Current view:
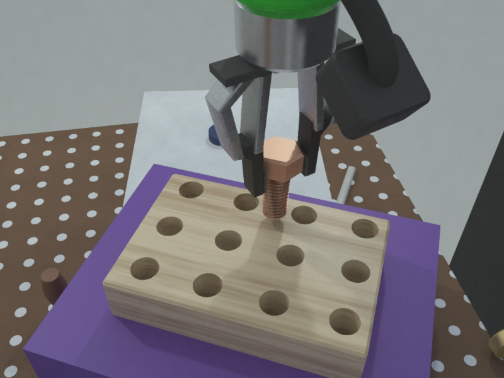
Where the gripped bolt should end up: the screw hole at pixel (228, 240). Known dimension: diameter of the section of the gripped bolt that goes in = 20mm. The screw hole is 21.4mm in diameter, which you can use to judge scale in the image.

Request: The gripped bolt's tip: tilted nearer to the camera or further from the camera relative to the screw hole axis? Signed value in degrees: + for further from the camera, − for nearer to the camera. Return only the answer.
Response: -1
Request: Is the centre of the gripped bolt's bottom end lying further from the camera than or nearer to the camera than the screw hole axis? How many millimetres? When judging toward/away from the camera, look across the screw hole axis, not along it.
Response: further, 23.7 mm
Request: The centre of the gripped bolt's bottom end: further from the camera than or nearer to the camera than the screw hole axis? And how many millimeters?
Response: further, 23.7 mm
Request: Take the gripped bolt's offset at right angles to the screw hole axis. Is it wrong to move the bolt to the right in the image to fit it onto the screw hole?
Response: Yes
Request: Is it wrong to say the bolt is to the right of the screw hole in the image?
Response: No
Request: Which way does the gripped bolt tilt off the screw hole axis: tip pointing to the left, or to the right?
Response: left
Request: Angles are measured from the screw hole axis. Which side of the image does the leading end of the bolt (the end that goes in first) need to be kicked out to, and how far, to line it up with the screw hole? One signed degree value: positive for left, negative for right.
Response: -2°
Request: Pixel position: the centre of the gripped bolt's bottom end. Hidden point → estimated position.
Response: (274, 211)
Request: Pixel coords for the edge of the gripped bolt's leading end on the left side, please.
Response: (263, 211)
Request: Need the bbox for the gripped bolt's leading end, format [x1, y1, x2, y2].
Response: [263, 204, 285, 219]
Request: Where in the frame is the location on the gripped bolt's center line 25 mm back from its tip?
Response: (276, 188)
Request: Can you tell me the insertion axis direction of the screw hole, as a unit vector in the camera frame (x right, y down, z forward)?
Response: [0.00, 0.73, 0.68]
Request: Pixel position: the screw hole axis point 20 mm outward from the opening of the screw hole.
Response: (227, 222)
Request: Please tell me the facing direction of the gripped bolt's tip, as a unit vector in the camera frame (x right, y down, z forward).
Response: [-0.03, 0.75, 0.67]
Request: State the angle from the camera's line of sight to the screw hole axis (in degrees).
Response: 42 deg
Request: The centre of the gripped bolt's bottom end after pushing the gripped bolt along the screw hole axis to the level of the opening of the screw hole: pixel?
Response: (274, 218)
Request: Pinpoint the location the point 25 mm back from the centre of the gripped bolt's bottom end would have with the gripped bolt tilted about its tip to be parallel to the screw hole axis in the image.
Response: (275, 188)
